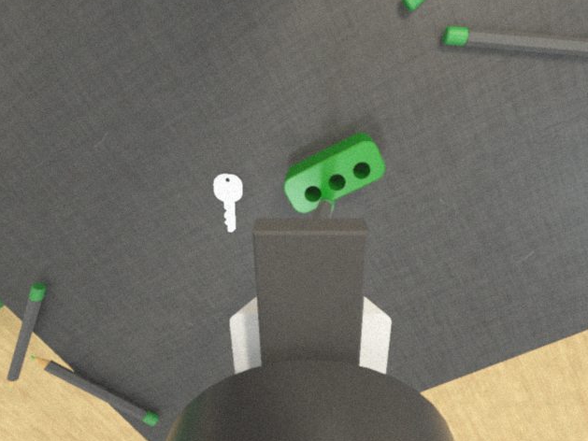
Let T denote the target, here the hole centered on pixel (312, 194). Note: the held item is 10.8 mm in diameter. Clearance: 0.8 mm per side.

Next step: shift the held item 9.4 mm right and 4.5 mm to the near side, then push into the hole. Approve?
No. That move goes the wrong way. Tilt the held item's rear end 5 degrees right and 9 degrees to the far side, pivoting on its leading end. Shift the held item 9.4 mm left and 4.5 mm to the near side. Then push it straight in.
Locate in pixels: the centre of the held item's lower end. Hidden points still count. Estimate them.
(326, 203)
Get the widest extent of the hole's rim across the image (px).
17
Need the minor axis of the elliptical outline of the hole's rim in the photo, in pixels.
16
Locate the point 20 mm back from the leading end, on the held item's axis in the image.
(324, 209)
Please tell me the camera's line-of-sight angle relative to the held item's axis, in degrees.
11
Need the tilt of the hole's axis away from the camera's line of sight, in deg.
18
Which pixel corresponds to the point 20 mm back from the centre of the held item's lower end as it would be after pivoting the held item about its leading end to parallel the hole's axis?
(327, 214)
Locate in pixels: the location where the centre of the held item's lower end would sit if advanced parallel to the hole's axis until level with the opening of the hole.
(326, 199)
